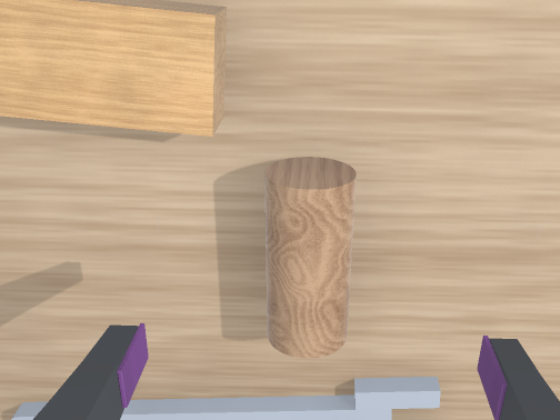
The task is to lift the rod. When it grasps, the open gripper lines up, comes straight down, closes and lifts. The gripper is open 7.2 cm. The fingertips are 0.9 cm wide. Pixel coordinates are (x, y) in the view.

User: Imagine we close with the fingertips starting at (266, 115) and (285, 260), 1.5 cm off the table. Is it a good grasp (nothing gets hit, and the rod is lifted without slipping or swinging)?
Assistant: No
